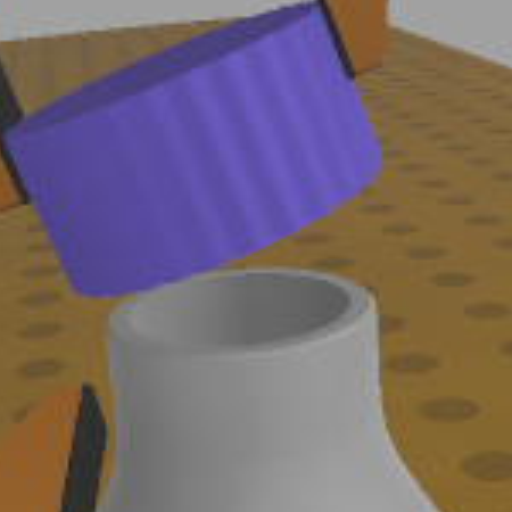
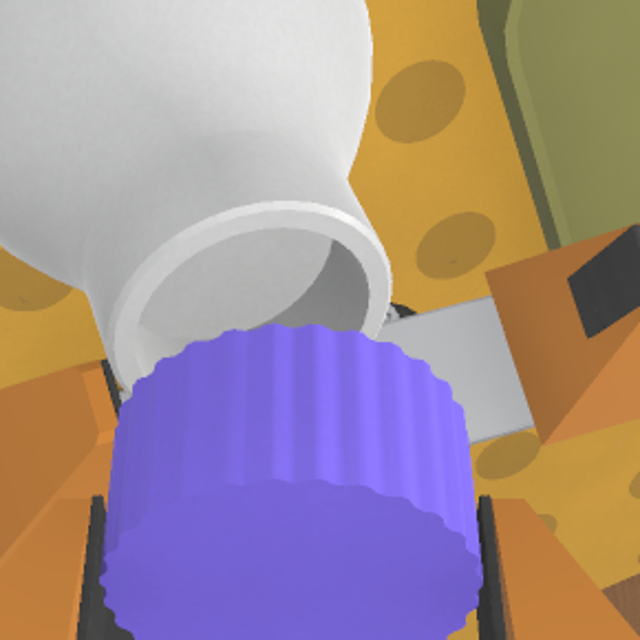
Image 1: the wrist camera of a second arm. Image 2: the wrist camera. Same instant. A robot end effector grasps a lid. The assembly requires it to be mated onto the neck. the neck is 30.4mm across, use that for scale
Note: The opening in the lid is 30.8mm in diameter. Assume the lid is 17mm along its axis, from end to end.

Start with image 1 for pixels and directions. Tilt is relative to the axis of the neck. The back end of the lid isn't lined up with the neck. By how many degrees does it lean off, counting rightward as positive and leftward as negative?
-18°
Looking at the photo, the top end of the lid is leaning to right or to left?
left
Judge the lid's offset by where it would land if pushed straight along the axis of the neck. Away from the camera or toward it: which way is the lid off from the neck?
toward
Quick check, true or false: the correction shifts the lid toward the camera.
False
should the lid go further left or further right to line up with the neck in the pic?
further right
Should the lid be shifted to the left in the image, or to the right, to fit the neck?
It should be shifted to the right.
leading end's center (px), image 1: [225, 218]
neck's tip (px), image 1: [239, 307]
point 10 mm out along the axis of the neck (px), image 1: [232, 220]
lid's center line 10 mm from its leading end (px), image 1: [188, 131]
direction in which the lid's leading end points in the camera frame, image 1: [0.34, 0.87, 0.36]
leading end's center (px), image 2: [291, 444]
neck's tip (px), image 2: [254, 324]
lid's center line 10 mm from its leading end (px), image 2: [291, 526]
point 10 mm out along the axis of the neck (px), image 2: [284, 393]
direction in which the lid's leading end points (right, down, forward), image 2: [0.00, -0.78, 0.62]
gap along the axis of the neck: 0.0117 m
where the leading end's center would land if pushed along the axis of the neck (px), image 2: [257, 363]
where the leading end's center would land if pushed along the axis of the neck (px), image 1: [234, 324]
